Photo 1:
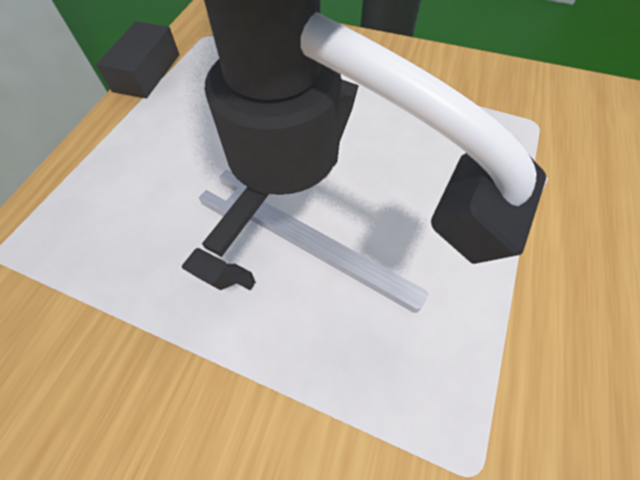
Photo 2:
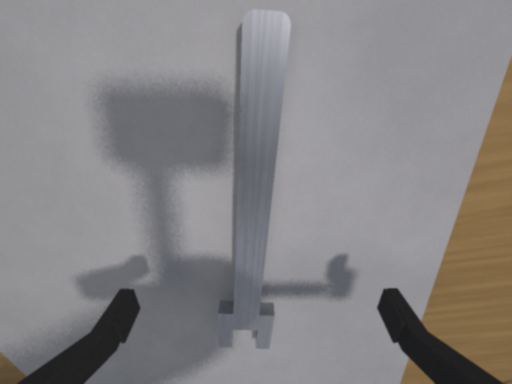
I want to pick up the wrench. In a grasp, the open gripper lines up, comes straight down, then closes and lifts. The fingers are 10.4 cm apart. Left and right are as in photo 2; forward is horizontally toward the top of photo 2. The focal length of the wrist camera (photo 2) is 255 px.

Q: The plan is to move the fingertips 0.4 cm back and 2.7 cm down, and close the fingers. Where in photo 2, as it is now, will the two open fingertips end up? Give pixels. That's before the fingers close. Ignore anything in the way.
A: (160, 260) and (356, 260)

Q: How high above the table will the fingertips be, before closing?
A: 0.6 cm

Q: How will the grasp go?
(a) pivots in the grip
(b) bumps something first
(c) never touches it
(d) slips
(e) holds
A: e

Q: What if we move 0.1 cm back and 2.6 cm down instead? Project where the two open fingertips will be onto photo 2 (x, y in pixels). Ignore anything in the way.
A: (158, 256) and (358, 256)

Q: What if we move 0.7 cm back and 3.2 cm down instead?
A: (164, 257) and (352, 256)

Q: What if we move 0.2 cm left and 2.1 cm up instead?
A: (108, 349) and (398, 349)

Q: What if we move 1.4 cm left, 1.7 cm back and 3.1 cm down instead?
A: (141, 272) and (324, 271)

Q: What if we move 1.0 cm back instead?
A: (143, 313) and (374, 313)
